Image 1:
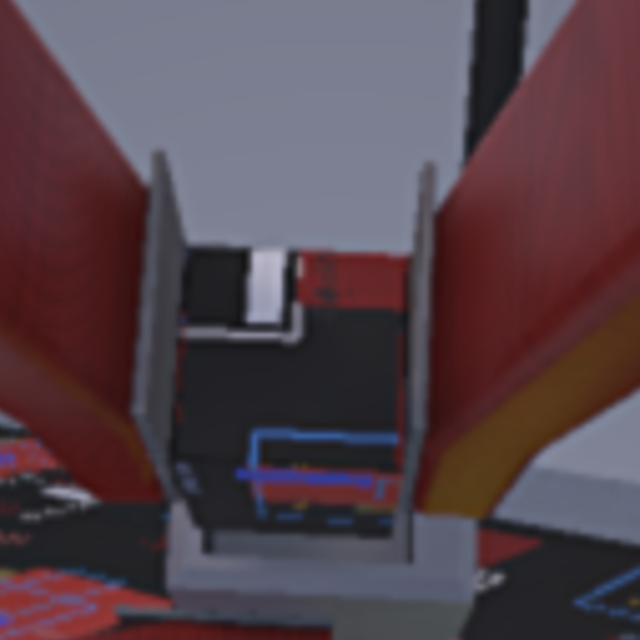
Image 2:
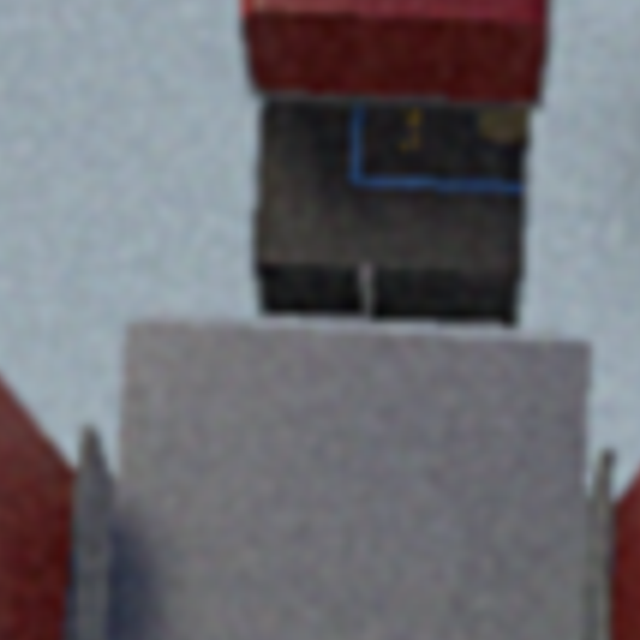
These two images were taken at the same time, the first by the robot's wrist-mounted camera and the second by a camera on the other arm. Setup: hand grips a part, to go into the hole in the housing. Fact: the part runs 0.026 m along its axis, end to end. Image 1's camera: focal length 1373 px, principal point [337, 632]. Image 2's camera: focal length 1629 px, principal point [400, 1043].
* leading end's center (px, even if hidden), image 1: [298, 442]
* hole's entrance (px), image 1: [311, 458]
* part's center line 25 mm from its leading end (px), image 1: [292, 358]
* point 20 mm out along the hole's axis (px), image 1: [308, 398]
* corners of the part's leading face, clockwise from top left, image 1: [214, 352], [393, 360], [385, 534], [202, 525]
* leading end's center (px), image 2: [388, 348]
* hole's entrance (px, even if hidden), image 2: [389, 411]
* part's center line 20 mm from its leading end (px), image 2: [399, 128]
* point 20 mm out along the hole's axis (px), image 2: [399, 191]
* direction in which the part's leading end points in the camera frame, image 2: [-0.05, 0.99, -0.10]
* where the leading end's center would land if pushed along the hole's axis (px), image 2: [385, 402]
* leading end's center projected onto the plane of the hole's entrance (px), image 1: [299, 455]
